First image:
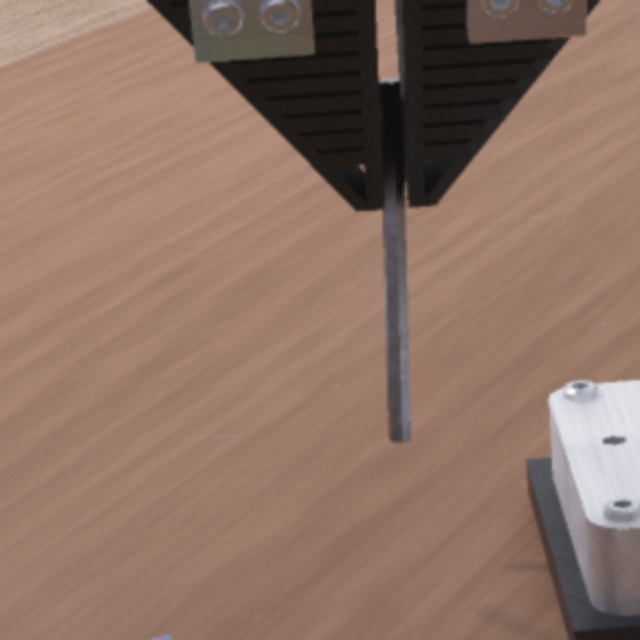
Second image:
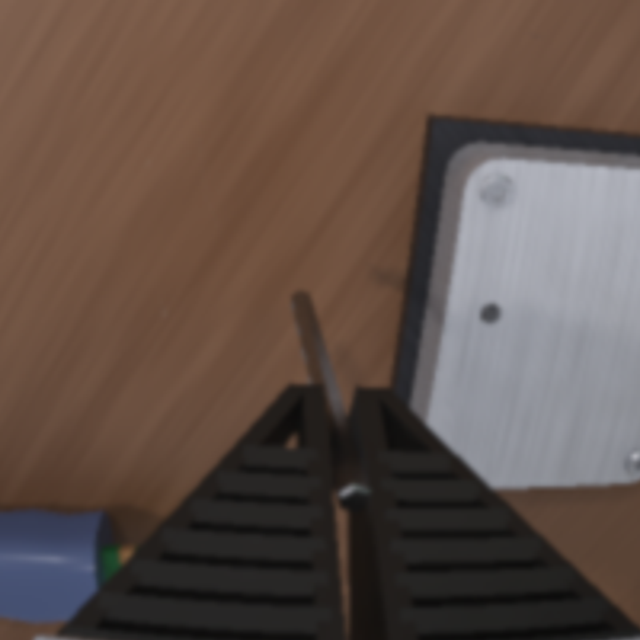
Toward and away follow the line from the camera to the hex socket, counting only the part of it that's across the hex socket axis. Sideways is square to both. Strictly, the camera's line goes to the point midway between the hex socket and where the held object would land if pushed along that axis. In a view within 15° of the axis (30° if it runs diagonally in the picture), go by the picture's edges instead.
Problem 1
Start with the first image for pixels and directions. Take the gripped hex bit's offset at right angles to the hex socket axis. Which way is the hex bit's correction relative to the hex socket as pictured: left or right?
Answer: Right

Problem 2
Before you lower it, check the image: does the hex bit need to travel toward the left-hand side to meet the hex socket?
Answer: No

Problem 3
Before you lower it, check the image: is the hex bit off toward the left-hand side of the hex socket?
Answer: Yes

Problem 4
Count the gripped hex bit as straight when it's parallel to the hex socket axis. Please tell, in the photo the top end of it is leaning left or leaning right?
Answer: right

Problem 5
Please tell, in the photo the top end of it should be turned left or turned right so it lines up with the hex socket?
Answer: left
